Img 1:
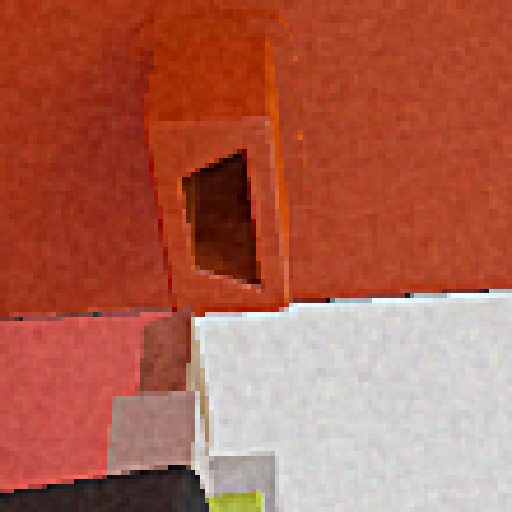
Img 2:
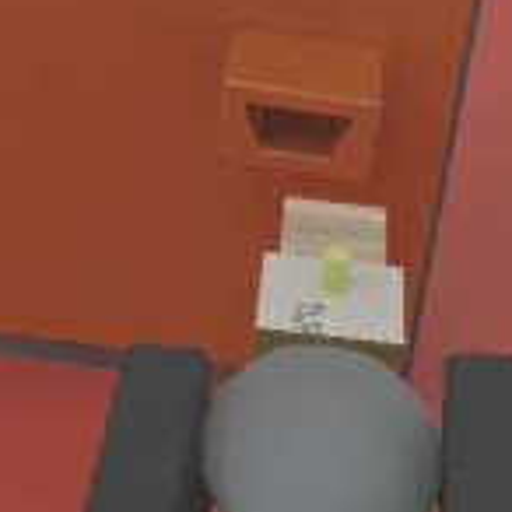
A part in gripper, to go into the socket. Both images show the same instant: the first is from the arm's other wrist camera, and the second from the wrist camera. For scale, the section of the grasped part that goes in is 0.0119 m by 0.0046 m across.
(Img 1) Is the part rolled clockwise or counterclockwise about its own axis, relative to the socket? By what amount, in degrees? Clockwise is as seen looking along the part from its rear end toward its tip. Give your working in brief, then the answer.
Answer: Across its tip, its midline runs from [152, 361] to [201, 357]
Matched to the socket, that would run from [152, 361] to [201, 358]
So it's rolled about 1° counterclockwise
=> Counterclockwise, 1°

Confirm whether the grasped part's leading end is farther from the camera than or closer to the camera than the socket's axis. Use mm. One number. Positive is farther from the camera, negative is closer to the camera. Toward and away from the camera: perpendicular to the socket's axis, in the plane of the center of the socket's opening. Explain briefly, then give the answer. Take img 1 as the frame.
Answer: Img 1: tip at [176, 359], socket at [219, 223]
Img 2: tip at [333, 218], socket at [296, 133]
Let g be the gap along the axis, d the offset away from img 1's camera, and s the offset to the right in img 1
s ≈ -3.1 mm
In img 1 it looks 11.9 mm out along the axis: 0.5 g + 0.87 d + 0.02 s = 11.9
In img 2 it looks 5.8 mm across the axis (right is positive): 0.99 d + 0.17 s = 5.8
Solving: g = 12.8 mm, d = 6.4 mm
=> 6.4

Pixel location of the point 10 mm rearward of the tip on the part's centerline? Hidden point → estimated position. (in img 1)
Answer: [172, 430]

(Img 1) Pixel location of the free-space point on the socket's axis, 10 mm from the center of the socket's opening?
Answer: [217, 282]

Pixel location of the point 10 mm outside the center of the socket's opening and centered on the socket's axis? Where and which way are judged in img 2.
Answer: [290, 170]

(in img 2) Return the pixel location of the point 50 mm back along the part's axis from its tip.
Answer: [321, 473]

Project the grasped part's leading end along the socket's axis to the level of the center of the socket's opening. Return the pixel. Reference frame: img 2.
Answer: [338, 169]

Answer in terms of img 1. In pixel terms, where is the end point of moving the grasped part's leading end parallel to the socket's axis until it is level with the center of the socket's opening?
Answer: [182, 282]
